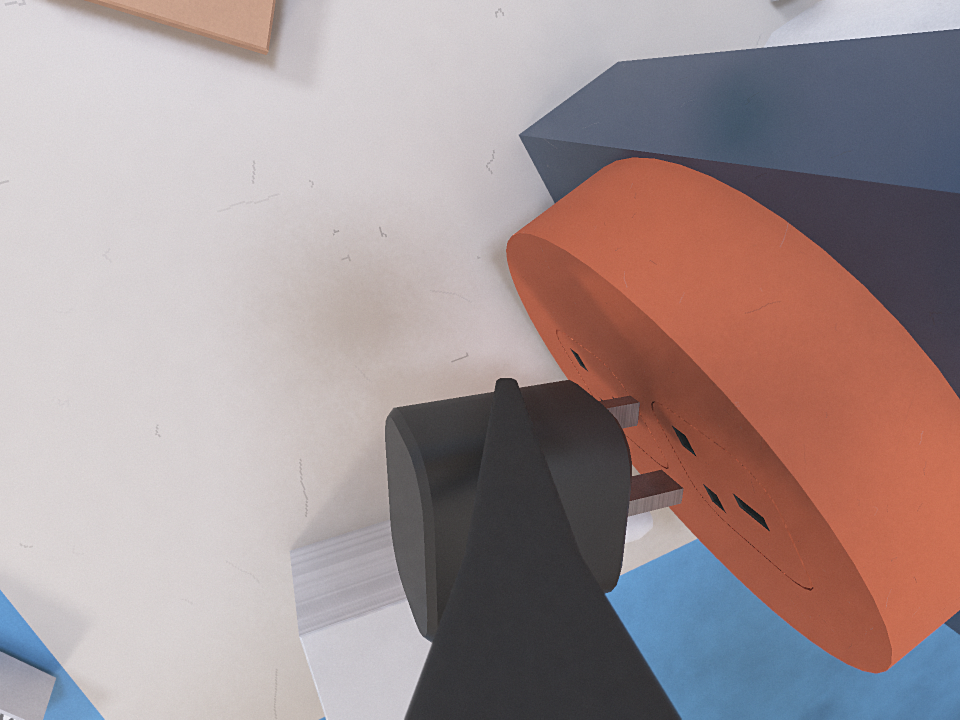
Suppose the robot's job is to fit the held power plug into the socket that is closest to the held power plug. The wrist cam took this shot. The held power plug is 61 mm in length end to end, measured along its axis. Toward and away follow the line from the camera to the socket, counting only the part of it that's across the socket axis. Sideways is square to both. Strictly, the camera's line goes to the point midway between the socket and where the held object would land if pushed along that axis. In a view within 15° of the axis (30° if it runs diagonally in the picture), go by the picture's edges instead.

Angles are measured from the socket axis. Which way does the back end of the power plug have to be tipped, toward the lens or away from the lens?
Away from the lens
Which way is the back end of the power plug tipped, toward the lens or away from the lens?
Toward the lens
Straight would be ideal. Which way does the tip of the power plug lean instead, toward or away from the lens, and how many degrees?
Away from the lens, 26.3°
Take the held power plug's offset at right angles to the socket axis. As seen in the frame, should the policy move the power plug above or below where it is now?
Below
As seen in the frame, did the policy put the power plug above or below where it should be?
Above
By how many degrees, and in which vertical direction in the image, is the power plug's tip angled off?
19.8° down
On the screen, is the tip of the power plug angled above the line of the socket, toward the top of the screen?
No
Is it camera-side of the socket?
No.
